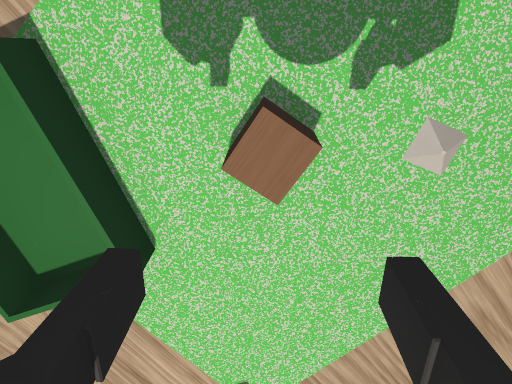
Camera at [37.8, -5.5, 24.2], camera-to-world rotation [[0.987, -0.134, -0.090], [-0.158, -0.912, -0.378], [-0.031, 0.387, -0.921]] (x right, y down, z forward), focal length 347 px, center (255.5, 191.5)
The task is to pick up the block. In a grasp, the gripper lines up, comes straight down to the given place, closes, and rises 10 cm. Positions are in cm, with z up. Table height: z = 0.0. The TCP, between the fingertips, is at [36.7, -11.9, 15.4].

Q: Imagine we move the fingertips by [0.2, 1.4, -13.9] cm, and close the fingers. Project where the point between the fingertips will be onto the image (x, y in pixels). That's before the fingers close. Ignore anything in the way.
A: [265, 129]

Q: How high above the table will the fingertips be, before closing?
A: 1.5 cm

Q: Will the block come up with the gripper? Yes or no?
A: Yes
